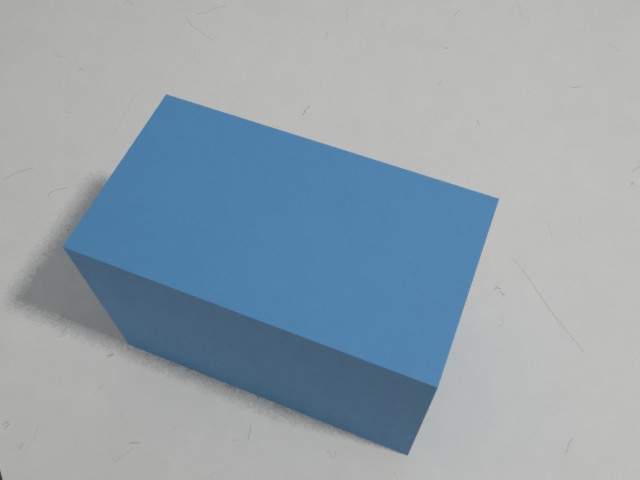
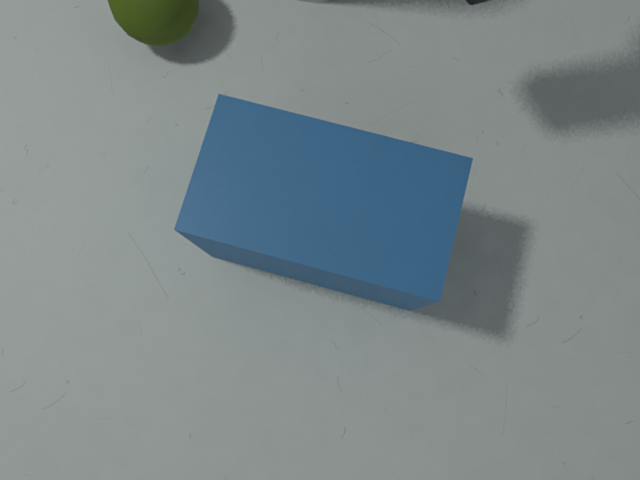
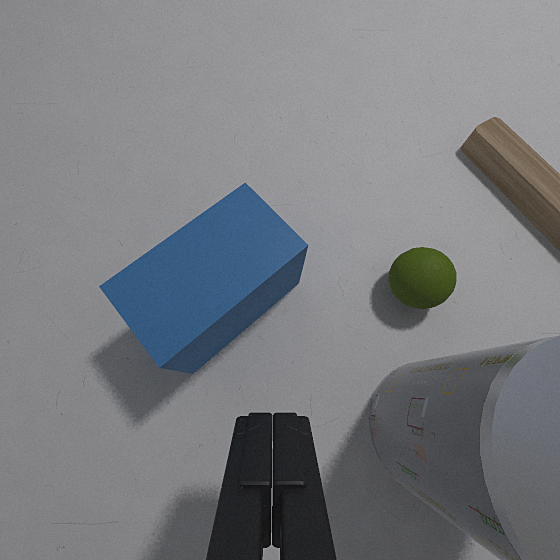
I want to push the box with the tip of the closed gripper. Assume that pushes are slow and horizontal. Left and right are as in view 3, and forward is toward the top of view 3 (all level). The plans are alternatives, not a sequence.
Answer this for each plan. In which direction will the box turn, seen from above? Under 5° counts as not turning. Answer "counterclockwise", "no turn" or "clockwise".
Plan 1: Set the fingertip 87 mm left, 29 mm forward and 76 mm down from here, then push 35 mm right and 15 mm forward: counterclockwise
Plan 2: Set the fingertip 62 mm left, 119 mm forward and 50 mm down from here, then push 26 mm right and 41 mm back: no turn
